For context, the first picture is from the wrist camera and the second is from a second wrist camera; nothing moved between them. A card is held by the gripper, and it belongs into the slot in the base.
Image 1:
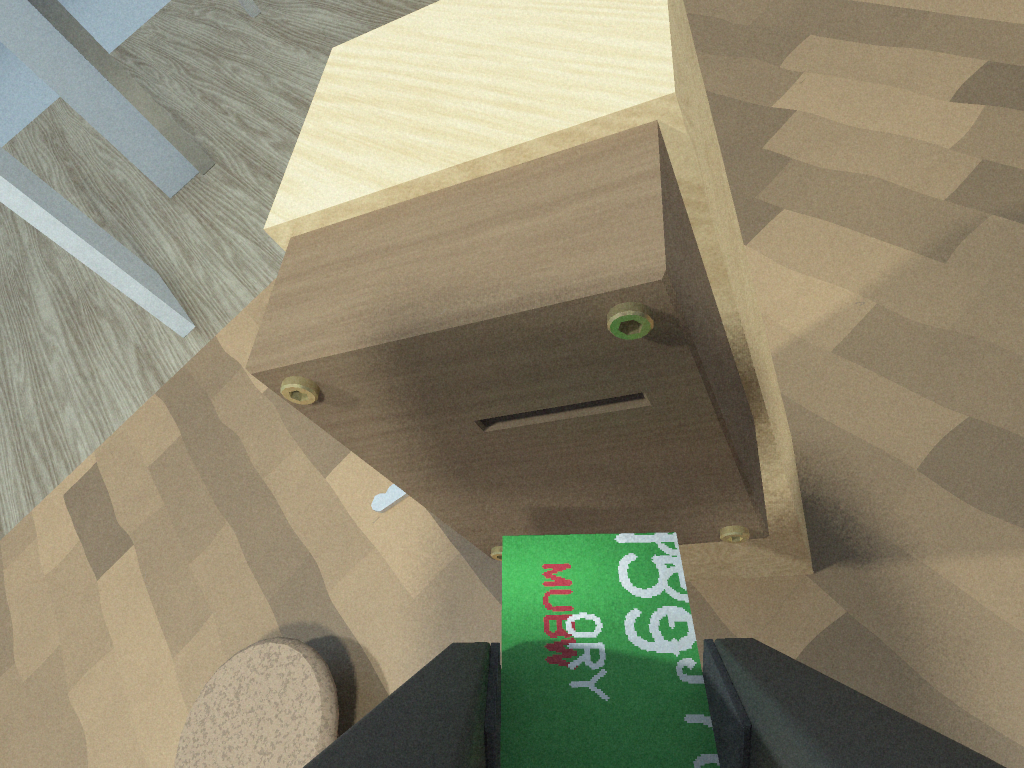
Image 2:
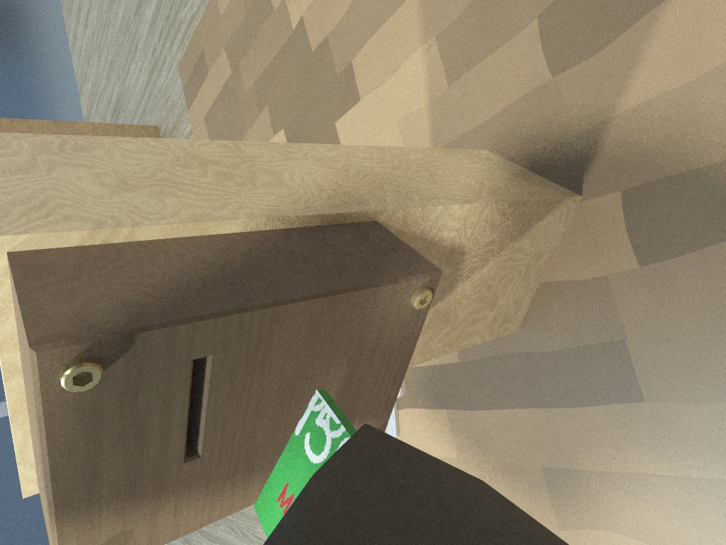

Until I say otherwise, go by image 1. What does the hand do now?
Swing the card's rear end 5° left and 10° away from the camera, pivoting on its leading end. Twist it 22° counterclockwise, as seen from its rear end. Shift the card 5 mm left and 10 mm towards the camera. Then push it straight in.
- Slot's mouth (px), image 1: x=559, y=413
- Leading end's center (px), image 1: x=588, y=537
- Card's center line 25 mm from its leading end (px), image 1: x=605, y=728
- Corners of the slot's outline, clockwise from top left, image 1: x=478, y=422, x=641, y=394, x=646, y=404, x=485, y=429
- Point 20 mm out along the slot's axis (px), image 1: x=552, y=551
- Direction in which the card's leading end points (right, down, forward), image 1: [0.00, -0.73, 0.68]
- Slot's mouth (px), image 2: x=196, y=412
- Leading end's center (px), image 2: x=289, y=448
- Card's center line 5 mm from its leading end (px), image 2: x=300, y=469
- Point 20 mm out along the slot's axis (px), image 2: x=245, y=505
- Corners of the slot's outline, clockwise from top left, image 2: x=194, y=361, x=209, y=358, x=198, y=456, x=185, y=461
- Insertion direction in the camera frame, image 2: [-0.58, -0.51, 0.64]
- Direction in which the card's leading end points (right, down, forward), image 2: [-0.50, -0.40, 0.77]
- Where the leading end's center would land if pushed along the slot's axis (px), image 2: x=252, y=392
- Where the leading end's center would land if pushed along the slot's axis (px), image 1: x=590, y=446
